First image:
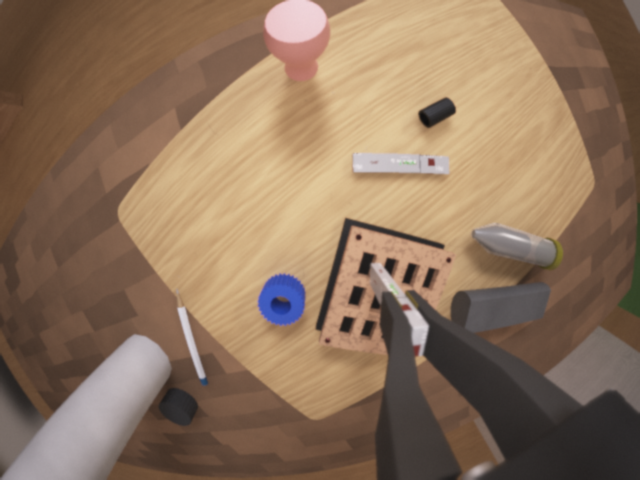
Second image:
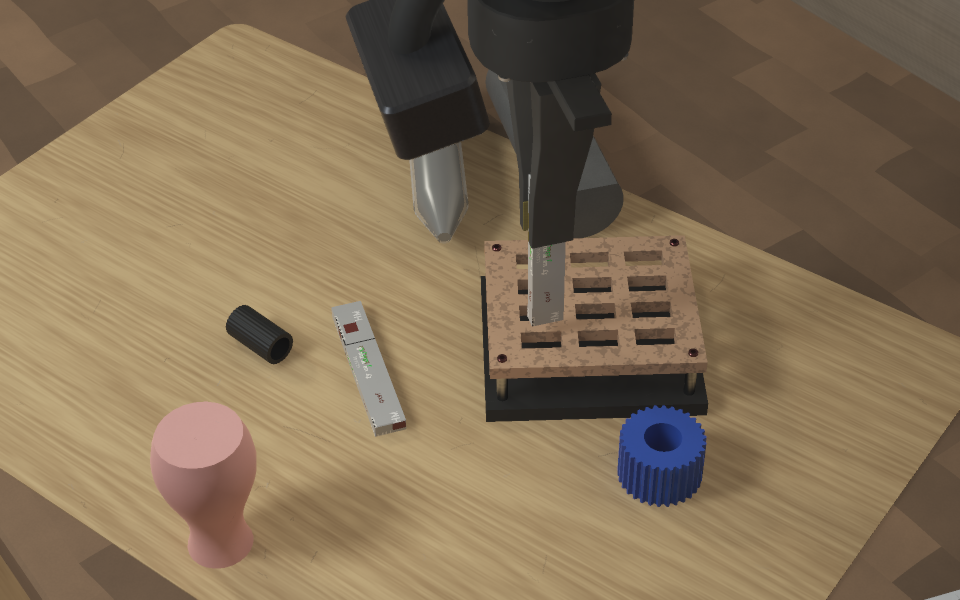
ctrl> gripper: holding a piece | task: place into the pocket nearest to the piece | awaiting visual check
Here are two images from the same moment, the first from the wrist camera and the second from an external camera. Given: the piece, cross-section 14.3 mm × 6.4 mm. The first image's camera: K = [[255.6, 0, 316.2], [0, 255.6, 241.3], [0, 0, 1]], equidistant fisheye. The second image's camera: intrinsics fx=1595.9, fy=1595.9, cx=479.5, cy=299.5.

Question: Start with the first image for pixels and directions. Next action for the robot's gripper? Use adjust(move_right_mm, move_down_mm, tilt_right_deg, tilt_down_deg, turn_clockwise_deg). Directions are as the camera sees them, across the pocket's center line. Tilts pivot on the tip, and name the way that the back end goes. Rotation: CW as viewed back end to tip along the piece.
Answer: adjust(-3.9, -2.9, 0, 0, 15)
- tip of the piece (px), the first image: [374, 273]
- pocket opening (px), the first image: [366, 265]
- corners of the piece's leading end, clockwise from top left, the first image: [370, 263], [379, 262], [378, 283], [369, 283]
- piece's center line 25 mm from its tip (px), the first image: [384, 288]
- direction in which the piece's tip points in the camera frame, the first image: [0.00, -0.22, 0.98]
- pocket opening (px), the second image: [541, 339]
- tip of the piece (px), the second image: [545, 318]
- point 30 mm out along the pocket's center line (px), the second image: [542, 289]
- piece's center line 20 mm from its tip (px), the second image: [546, 285]
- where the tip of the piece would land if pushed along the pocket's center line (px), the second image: [545, 332]
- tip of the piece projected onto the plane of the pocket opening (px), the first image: [372, 269]
